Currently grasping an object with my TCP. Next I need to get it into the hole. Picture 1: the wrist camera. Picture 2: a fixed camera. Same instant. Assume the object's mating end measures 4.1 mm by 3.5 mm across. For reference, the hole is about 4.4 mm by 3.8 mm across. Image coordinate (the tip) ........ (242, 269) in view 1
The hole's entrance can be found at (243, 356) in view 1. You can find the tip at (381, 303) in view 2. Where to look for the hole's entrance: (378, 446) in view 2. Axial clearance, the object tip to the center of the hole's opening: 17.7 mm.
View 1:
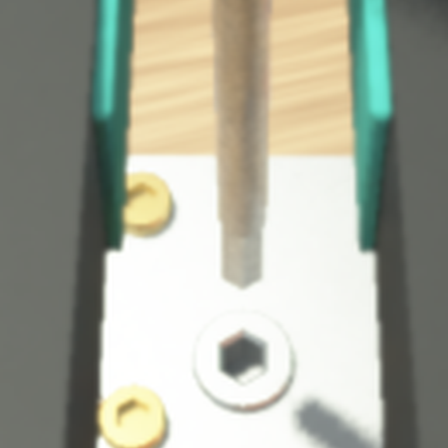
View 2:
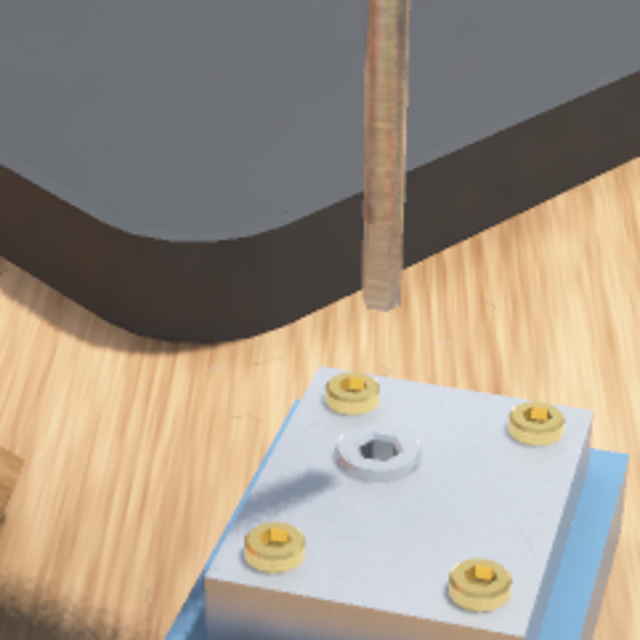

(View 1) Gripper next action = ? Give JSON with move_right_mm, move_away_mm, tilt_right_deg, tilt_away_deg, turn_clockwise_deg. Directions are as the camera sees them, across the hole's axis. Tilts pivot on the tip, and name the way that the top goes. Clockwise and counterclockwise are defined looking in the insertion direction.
{"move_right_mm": 0.1, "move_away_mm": 0.1, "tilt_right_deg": 0, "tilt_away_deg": 0, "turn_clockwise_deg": 0}

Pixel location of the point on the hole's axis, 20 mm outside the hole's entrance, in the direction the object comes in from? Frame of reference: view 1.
(243, 256)

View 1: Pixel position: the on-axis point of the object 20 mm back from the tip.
(242, 152)

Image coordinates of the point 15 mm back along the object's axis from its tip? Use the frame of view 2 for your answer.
(384, 171)

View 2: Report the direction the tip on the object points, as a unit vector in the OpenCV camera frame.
[-0.02, 0.85, 0.53]

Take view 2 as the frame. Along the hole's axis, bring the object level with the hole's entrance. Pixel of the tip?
(378, 446)

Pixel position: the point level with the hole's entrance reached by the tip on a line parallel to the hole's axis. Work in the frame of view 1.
(242, 357)

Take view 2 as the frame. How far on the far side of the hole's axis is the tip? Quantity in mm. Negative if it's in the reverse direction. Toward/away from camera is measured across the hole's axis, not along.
0
